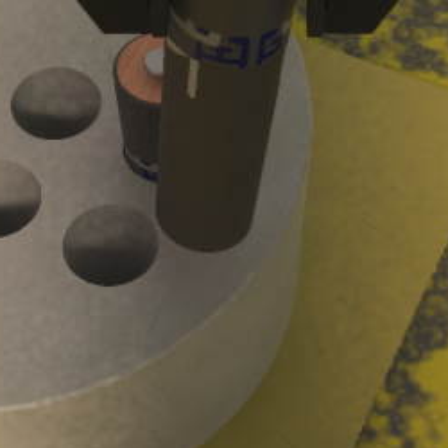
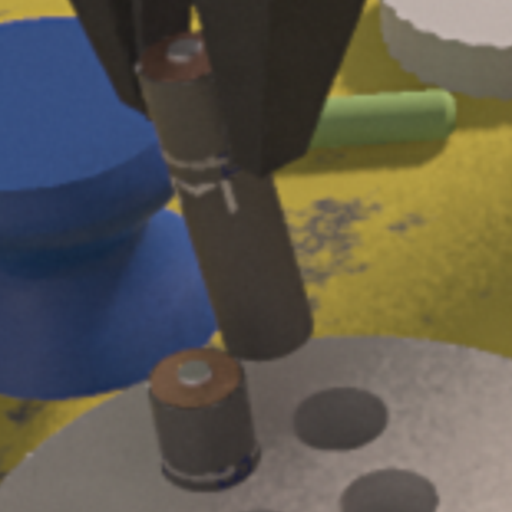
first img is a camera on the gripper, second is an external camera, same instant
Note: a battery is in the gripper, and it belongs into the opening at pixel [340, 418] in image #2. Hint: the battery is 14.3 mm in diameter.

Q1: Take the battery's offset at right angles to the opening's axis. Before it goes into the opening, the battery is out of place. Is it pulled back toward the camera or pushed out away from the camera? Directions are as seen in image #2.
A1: Pushed out

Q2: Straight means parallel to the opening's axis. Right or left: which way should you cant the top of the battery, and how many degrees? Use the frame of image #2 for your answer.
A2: Right, 6.2 degrees

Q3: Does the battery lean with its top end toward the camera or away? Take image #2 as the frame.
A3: away

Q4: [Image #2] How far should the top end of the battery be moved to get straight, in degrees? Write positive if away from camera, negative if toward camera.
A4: -3.5°

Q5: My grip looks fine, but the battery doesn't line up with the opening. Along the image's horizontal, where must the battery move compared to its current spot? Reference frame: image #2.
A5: To the right of it.
